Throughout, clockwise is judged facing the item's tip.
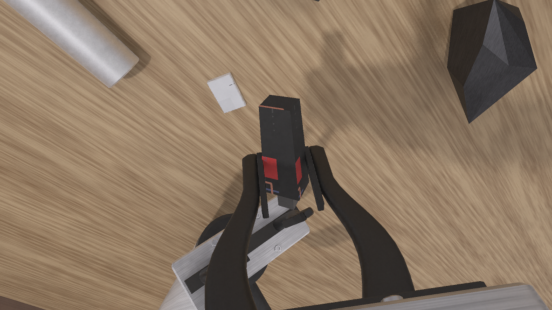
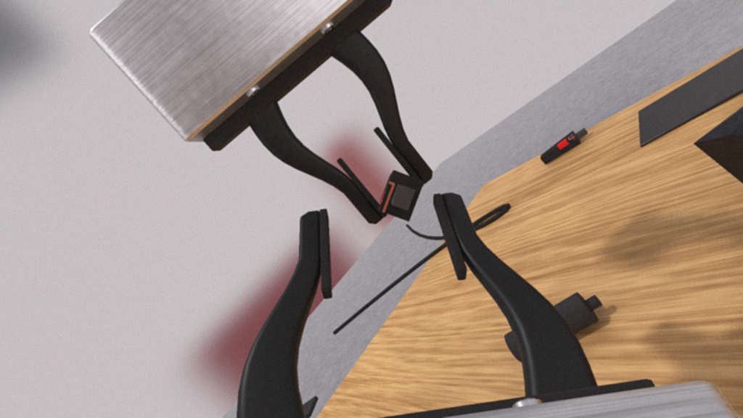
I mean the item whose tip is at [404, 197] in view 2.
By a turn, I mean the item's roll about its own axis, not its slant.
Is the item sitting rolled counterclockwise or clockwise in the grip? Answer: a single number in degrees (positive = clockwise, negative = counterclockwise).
-30
